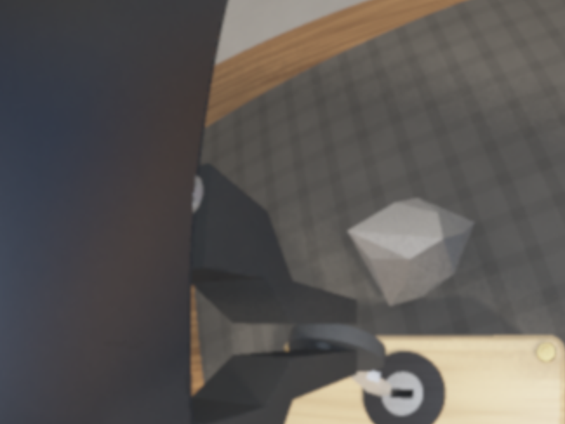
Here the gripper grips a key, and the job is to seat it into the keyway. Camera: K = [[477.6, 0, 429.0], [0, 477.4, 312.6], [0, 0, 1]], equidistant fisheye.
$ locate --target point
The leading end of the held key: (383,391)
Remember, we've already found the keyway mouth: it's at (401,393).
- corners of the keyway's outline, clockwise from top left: (390,388), (413,389), (413,398), (390,397)
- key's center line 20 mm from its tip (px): (358,368)
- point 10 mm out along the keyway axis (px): (389,390)
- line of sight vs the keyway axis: 21 deg
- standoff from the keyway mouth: 0.7 cm
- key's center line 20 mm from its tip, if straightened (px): (352,383)
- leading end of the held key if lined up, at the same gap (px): (393,391)
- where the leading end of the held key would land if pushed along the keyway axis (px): (391,393)
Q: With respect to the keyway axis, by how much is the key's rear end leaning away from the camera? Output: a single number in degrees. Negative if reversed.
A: -1
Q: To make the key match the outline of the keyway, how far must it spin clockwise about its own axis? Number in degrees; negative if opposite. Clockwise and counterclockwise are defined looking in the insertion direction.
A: -1
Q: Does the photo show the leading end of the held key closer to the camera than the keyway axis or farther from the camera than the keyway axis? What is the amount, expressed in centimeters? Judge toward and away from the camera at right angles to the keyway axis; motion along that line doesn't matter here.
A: 0.3 cm farther
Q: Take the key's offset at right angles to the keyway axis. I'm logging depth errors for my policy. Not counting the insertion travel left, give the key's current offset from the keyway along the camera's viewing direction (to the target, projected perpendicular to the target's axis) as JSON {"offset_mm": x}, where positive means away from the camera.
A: {"offset_mm": 3}
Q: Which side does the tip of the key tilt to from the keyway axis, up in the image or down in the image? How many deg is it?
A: 11 deg down
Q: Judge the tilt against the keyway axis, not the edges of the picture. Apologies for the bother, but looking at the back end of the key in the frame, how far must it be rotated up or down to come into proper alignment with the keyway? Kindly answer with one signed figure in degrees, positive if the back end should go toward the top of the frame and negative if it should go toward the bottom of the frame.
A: -11°
